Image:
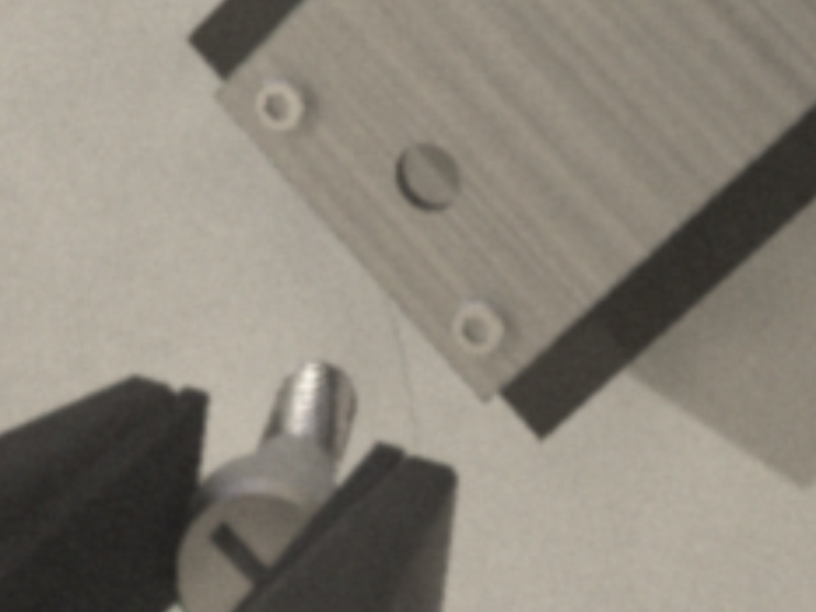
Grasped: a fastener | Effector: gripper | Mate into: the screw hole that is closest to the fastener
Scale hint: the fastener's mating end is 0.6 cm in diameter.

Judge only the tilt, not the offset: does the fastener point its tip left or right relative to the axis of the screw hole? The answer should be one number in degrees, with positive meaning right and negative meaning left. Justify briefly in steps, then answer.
Tip at [318, 397]
20 mm back along its center line: [278, 518]
If it were straight, that would be at [203, 524]
The difference has a component of 72.1 px right
At about 14.34 px/mm, that's 72.1 / 14.34 = 5.0 mm
Its back end leans asin(5.0 / 20) = 14° that way, so its tip points left
Answer: -14

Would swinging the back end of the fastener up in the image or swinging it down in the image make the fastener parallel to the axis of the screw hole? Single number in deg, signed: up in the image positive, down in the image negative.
-3

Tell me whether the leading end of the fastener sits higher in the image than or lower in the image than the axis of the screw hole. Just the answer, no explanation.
lower

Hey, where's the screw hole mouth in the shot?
[428, 177]

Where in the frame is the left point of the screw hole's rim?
[395, 173]

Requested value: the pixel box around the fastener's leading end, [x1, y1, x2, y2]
[280, 359, 356, 436]

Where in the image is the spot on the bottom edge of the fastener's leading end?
[318, 436]

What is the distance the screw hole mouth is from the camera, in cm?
19.9 cm

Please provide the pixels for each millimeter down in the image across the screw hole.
10.5

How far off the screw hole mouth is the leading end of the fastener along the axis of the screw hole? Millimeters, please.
40.0 mm

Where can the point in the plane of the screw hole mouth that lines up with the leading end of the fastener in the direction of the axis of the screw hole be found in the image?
[480, 219]
